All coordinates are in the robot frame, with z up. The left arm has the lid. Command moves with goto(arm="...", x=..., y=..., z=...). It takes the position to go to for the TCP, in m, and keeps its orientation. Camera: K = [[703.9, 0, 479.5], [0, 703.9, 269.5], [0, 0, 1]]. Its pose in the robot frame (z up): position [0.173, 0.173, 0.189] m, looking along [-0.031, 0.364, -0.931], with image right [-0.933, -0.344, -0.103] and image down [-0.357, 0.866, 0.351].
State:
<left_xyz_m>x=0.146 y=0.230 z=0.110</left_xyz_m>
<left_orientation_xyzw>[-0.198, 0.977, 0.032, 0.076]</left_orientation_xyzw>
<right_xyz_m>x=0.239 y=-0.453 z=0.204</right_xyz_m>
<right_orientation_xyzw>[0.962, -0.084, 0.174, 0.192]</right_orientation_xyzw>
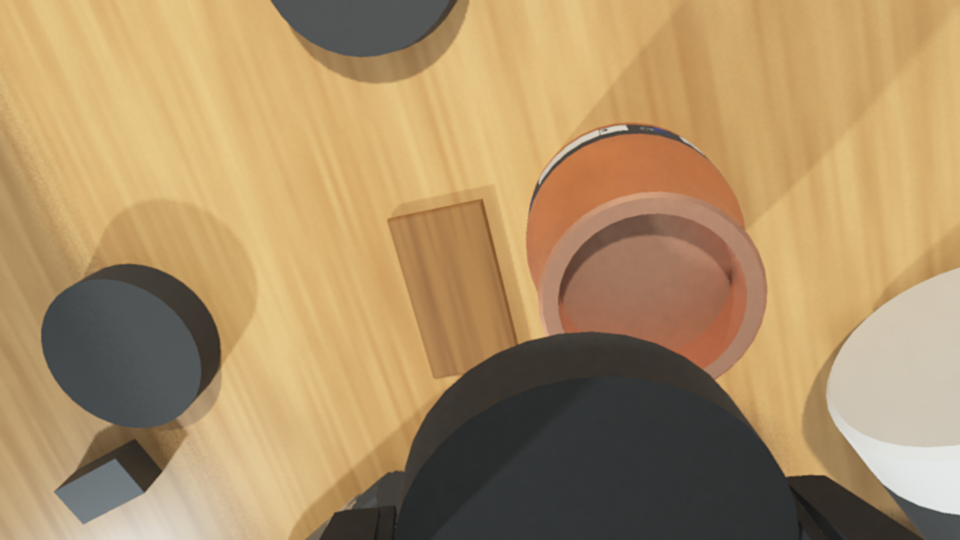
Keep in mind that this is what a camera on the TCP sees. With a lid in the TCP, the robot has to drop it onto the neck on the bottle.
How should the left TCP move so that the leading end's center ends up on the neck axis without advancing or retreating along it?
goto(arm="left", x=0.135, y=0.216, z=0.110)
